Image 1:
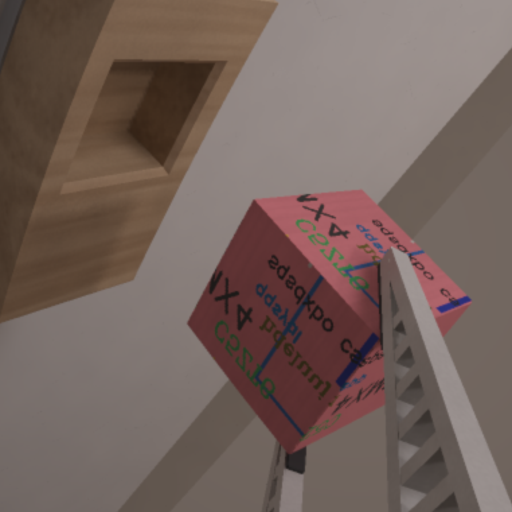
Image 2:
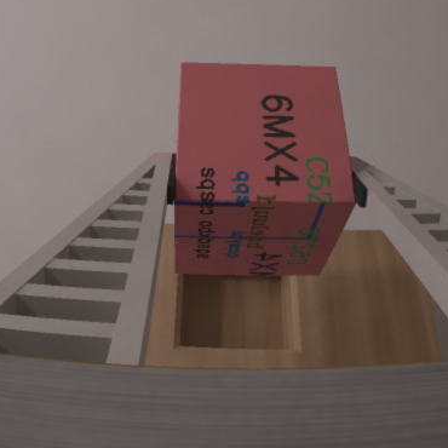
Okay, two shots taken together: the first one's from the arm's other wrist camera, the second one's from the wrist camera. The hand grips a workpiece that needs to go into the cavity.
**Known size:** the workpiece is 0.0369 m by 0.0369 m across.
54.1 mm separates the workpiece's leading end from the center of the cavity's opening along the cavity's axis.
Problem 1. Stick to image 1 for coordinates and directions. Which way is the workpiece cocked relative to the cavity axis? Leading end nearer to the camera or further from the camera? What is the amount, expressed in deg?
6.9 degrees further
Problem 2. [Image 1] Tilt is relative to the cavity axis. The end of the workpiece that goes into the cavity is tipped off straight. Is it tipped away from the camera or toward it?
away
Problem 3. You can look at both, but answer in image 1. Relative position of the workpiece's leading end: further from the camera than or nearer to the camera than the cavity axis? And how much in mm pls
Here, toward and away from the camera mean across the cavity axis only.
4 mm nearer
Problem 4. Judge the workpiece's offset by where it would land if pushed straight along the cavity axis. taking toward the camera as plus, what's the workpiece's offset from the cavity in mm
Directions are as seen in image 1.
+4 mm
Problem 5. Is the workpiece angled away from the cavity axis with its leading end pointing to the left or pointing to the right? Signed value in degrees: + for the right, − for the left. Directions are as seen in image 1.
3.2
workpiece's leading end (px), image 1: (275, 253)
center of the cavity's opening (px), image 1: (144, 124)
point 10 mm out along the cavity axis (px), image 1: (165, 147)
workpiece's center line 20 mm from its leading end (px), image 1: (328, 315)
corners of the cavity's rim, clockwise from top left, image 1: (117, 66), (220, 66), (166, 170), (67, 187)
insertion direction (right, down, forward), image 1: [-0.70, -0.67, 0.25]
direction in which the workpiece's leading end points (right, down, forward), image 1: [-0.64, -0.67, 0.37]
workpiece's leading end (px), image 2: (246, 212)
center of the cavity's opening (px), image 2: (237, 296)
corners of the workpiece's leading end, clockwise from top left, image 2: (180, 153), (309, 155), (319, 275), (174, 274)
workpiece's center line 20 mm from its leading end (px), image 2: (254, 173)
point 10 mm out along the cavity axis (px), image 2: (241, 282)
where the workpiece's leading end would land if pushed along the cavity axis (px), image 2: (227, 303)
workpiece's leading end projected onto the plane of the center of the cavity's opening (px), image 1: (141, 115)
